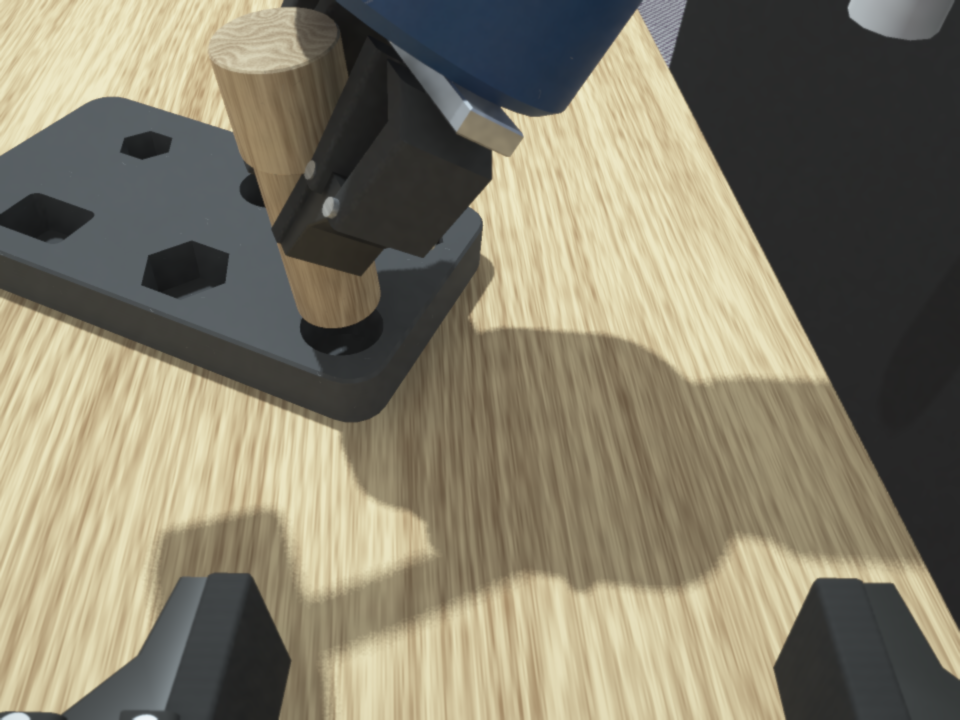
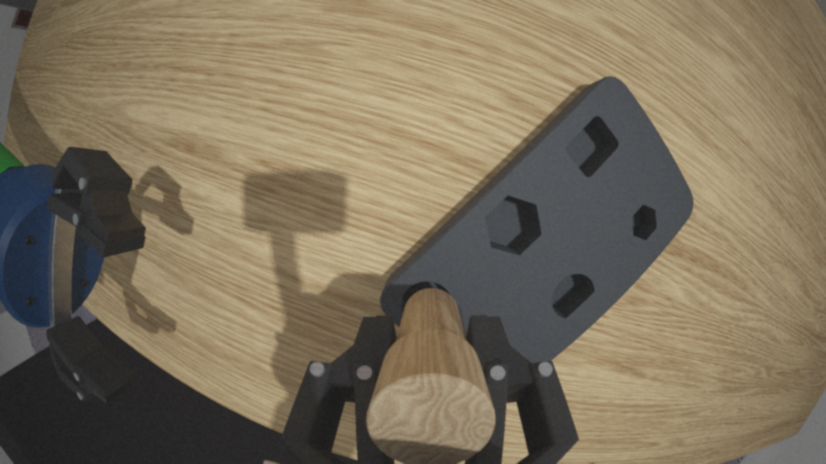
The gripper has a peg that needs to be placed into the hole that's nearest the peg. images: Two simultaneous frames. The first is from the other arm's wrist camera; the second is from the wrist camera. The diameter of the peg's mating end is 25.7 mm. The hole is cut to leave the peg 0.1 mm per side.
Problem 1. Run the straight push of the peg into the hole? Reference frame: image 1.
No. Swing the peg's tail end 7° to the right, pivoting on its tip. Shift the peg 2.2 mm nearer to the camera. Then guide it straight in.

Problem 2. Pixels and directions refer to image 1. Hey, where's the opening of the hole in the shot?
(342,325)

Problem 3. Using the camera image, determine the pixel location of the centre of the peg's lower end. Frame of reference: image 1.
(338,297)

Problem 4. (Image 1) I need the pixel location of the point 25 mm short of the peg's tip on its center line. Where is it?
(322,234)

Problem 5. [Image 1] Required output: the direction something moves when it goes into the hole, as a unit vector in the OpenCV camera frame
[-0.08, 0.68, 0.73]

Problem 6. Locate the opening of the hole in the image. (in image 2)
(426,305)

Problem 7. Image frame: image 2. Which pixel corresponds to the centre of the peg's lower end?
(431,314)

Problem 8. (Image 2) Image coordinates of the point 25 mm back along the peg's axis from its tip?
(431,334)

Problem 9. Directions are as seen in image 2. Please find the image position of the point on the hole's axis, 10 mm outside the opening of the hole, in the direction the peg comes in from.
(426,314)

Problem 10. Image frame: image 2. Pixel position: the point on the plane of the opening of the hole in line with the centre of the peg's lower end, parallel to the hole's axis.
(431,305)

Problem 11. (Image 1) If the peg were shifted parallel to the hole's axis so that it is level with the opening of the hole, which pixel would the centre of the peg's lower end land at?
(340,320)
